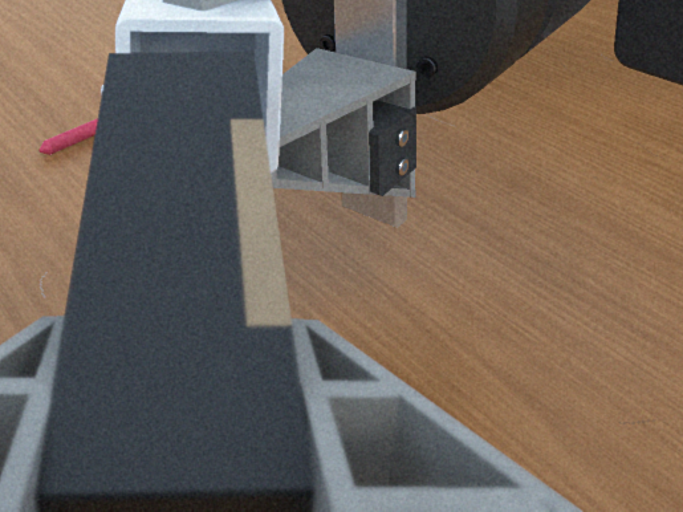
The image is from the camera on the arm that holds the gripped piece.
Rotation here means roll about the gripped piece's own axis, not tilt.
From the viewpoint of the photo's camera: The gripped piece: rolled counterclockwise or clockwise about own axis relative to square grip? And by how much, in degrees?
counterclockwise, 2°
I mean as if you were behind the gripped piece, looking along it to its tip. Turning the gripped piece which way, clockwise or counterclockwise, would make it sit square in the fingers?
clockwise
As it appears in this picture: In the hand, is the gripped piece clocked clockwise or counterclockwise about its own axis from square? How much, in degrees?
counterclockwise, 2°
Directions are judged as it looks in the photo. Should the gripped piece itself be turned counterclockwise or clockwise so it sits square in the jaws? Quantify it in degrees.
clockwise, 2°
